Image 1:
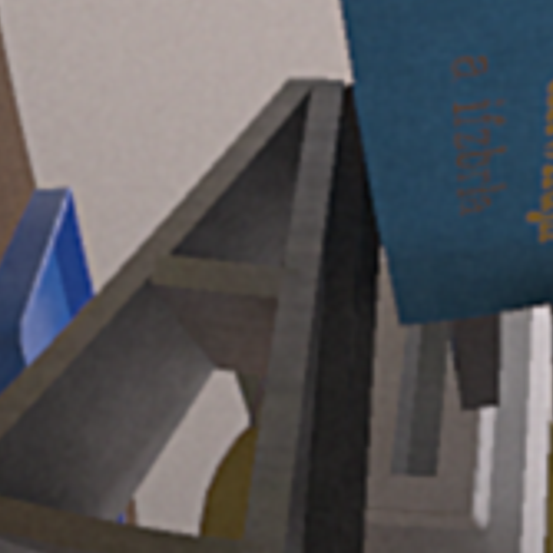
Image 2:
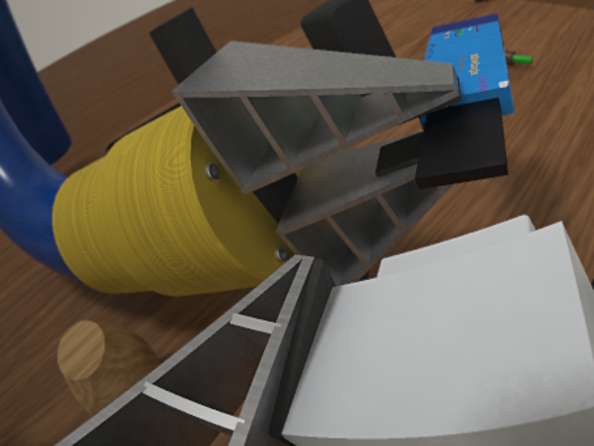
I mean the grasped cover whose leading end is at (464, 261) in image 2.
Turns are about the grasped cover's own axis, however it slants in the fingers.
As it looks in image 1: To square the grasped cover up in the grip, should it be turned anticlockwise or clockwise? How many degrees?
25.9 degrees anticlockwise
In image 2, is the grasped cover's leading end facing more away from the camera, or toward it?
Away
